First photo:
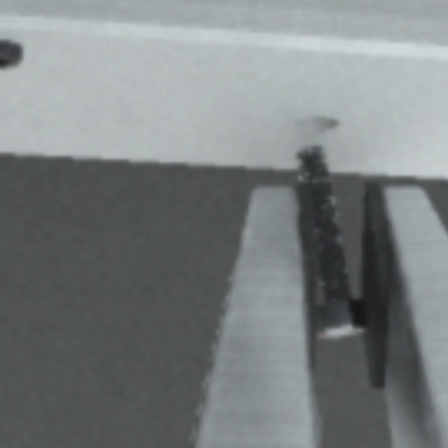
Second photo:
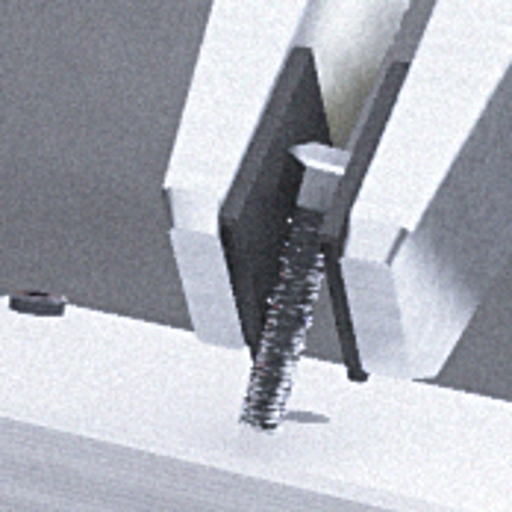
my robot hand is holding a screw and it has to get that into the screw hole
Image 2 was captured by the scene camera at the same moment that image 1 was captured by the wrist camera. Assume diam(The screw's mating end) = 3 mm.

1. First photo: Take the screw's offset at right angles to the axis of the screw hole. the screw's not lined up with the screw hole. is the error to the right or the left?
to the left
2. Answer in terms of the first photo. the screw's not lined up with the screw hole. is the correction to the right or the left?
to the right
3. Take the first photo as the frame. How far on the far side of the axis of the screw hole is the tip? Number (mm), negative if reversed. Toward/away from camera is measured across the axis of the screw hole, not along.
6.9
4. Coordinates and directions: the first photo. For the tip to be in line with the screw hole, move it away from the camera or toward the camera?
toward
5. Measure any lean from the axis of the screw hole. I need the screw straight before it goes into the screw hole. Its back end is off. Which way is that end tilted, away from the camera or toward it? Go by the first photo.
Away from the camera.
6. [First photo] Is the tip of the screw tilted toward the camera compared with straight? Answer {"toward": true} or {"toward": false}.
{"toward": true}
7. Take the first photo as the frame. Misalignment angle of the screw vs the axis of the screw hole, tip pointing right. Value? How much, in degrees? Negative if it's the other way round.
-10
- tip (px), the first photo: (309, 149)
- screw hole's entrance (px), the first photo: (316, 123)
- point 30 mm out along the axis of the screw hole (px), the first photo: (321, 443)
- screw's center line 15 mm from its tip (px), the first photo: (338, 301)
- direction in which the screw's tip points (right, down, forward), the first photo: [-0.17, -0.97, 0.15]
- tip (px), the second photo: (259, 424)
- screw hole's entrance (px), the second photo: (299, 416)
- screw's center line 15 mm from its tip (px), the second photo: (318, 203)
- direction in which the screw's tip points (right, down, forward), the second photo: [-0.24, 0.89, 0.38]
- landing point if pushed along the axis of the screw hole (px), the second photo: (258, 430)
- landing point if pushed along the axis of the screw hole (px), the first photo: (309, 145)
